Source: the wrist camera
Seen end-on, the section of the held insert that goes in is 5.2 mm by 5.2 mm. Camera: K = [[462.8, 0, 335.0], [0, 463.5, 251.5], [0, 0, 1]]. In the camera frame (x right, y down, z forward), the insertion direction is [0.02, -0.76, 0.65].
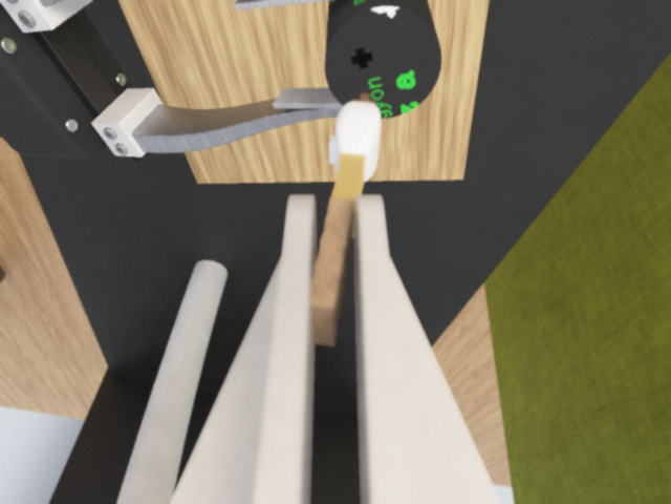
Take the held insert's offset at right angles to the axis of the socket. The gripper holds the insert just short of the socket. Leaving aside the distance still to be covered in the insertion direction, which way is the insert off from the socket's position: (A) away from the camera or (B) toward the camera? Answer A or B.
A
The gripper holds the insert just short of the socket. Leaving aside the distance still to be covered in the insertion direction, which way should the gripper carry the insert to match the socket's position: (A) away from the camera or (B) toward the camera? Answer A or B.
B
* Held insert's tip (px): (365, 102)
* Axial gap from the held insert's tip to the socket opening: 18.6 mm
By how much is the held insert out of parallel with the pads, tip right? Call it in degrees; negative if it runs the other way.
8.6
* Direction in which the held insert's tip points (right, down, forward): [0.15, -0.77, 0.62]
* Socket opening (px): (361, 58)
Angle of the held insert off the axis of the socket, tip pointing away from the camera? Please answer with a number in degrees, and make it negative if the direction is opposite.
-0.9
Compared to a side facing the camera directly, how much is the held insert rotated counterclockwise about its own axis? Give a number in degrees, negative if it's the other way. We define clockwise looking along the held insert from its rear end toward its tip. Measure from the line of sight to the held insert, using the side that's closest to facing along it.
6.9
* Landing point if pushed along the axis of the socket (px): (363, 64)
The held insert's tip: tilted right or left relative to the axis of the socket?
Right
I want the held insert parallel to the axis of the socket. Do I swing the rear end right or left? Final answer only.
Right
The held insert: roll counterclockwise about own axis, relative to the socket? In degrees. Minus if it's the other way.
-14.1
